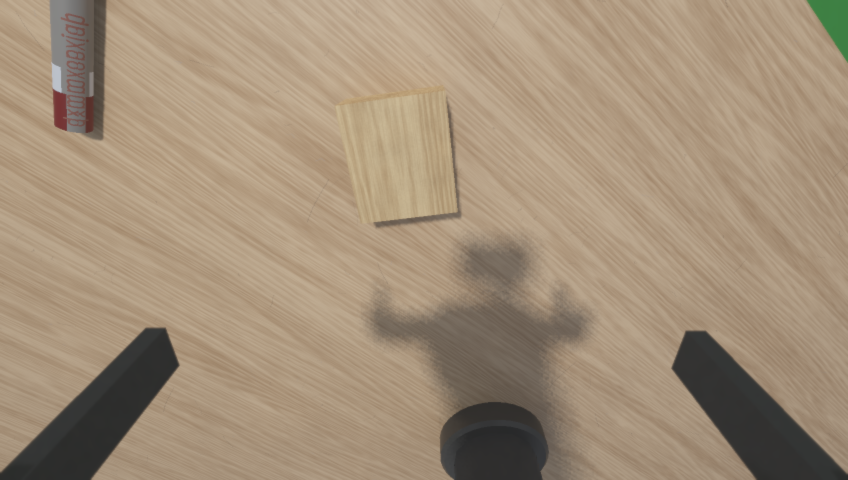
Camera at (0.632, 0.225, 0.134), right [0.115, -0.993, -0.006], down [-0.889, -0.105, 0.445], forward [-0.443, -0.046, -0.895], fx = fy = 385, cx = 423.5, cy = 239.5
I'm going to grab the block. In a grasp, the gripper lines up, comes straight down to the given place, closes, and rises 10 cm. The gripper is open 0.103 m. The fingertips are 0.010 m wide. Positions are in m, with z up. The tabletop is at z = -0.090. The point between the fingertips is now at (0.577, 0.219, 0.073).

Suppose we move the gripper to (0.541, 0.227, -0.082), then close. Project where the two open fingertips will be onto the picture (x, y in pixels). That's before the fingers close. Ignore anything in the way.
(320, 213) and (490, 214)

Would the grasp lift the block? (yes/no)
no

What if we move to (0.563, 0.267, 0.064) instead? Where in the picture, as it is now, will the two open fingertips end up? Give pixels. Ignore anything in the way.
(1, 343) and (434, 346)

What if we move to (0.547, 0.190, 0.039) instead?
(344, 352) and (664, 353)

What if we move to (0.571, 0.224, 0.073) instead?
(152, 365) and (640, 368)
